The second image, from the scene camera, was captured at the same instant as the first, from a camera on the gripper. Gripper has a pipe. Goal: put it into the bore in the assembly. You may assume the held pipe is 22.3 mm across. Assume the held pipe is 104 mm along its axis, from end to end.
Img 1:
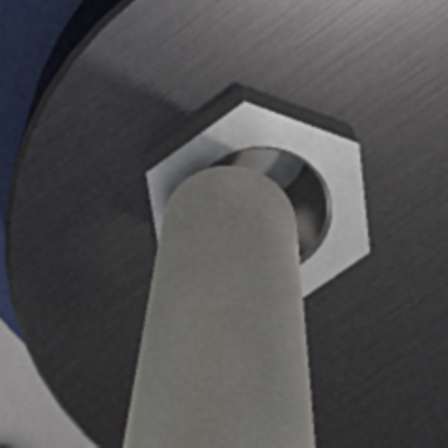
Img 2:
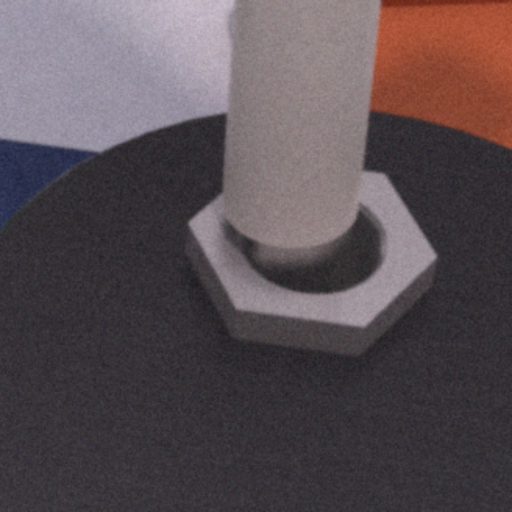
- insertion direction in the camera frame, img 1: [-0.03, -0.30, 0.95]
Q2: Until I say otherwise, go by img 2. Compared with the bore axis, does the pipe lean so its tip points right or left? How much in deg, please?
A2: right, 2°
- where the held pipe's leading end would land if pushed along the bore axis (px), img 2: [287, 222]
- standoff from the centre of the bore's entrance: 4.3 mm
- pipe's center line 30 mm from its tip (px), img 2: [302, 52]
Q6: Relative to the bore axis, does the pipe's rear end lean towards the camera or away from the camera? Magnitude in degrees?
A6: away, 5°
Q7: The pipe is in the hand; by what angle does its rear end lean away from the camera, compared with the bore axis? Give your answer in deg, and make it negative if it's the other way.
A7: 5
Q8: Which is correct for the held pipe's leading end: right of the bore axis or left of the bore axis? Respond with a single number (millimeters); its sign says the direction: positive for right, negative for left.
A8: -4.4
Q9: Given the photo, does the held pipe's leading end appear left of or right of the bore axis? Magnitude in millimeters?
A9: left, 4.4 mm
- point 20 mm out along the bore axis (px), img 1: [271, 275]
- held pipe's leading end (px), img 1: [229, 227]
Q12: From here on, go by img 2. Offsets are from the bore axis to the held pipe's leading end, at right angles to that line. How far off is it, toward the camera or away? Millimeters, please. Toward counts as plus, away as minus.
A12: -3.2 mm
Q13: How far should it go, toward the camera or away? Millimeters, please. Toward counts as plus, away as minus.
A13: +3.2 mm
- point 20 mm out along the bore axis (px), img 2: [325, 149]
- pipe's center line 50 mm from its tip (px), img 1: [221, 410]
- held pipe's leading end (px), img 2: [289, 204]
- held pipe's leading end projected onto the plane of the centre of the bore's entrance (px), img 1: [227, 215]
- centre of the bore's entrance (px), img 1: [259, 213]
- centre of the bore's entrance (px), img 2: [312, 239]
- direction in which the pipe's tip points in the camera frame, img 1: [0.06, -0.26, 0.96]
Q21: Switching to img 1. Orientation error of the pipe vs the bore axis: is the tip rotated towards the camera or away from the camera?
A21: away
